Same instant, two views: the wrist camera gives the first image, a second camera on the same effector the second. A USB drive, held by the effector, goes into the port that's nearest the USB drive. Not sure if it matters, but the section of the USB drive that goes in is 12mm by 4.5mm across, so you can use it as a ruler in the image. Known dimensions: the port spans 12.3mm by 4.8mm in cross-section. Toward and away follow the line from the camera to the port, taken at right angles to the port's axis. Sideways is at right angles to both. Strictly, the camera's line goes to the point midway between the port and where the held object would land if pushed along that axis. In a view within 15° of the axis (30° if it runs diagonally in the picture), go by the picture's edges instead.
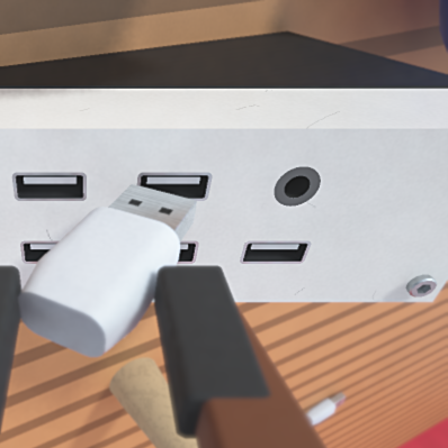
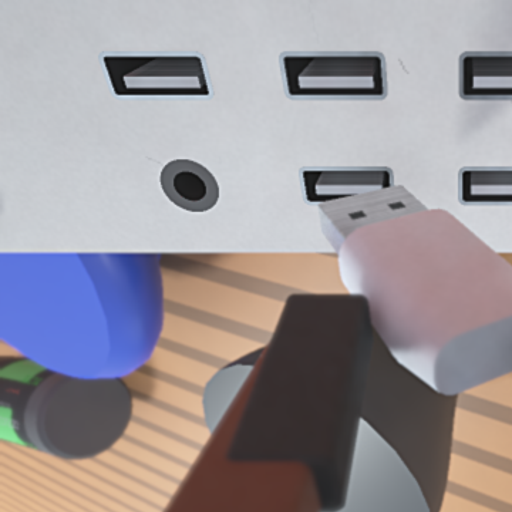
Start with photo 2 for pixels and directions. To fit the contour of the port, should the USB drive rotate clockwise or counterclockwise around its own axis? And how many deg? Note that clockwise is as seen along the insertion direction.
0°
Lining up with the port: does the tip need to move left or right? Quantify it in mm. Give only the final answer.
2.8 mm left
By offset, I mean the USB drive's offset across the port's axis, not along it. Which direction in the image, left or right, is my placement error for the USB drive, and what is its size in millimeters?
Right, 2.8 mm
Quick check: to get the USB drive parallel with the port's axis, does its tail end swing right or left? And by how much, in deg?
27° left
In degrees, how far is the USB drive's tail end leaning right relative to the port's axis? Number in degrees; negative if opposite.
27
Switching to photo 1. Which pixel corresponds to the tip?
(162, 203)
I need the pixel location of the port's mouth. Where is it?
(173, 186)
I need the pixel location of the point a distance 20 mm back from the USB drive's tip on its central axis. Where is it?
(109, 266)
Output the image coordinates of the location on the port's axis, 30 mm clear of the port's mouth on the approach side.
(207, 299)
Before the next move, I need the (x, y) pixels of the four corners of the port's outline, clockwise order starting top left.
(140, 175), (209, 175), (204, 198), (139, 198)
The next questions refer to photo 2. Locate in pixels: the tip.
(362, 208)
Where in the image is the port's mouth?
(347, 186)
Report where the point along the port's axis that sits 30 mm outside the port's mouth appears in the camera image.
(300, 311)
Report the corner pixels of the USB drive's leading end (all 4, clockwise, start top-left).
(316, 202), (401, 183), (403, 213), (321, 233)
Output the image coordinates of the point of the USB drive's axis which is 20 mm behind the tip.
(429, 281)
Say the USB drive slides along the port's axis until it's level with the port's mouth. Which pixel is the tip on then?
(368, 188)
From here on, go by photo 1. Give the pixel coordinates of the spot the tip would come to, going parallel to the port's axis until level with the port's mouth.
(157, 185)
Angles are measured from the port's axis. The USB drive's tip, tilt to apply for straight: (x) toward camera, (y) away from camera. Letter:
x
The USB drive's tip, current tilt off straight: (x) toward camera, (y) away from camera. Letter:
y
